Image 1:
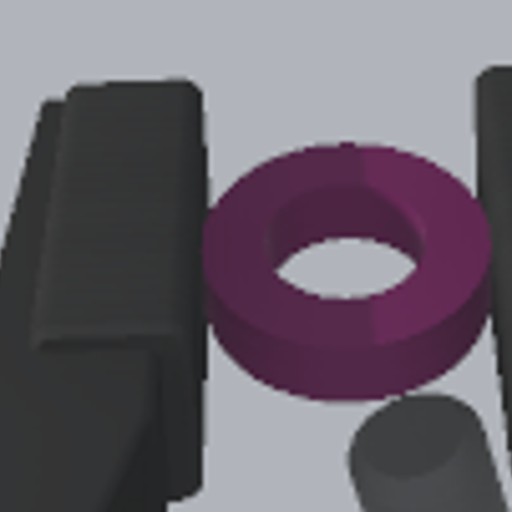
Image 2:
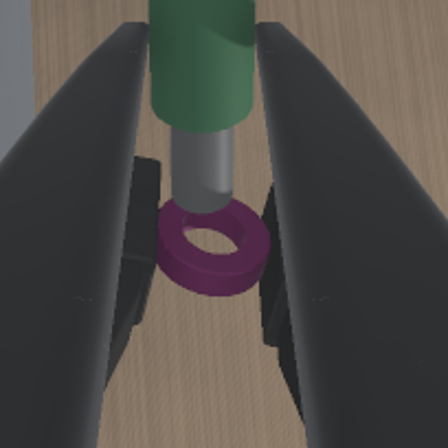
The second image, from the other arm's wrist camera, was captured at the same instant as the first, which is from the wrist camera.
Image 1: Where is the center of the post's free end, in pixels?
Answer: [412, 434]

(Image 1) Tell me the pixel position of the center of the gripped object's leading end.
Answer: [348, 295]

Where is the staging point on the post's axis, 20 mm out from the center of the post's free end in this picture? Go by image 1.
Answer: [335, 188]

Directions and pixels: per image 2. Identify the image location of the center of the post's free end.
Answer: [202, 198]

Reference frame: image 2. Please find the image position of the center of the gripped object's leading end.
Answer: [214, 229]

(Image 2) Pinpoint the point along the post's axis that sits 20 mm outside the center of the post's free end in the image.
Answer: [202, 298]

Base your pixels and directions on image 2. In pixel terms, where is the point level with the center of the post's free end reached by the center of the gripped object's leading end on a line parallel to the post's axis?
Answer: [214, 183]

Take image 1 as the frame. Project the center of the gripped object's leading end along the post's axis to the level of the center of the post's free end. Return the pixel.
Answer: [381, 401]

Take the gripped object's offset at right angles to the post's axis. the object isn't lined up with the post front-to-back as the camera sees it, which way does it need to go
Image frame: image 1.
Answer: forward, toward the camera

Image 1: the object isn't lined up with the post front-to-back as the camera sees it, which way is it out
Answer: back, away from the camera

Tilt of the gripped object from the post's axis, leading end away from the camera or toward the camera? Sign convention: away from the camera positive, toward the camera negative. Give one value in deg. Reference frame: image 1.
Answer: 2.7

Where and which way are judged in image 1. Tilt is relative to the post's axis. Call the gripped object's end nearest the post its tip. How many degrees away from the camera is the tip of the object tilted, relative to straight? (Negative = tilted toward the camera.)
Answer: 2.7°

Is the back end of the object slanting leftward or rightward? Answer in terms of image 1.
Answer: It slants rightward.
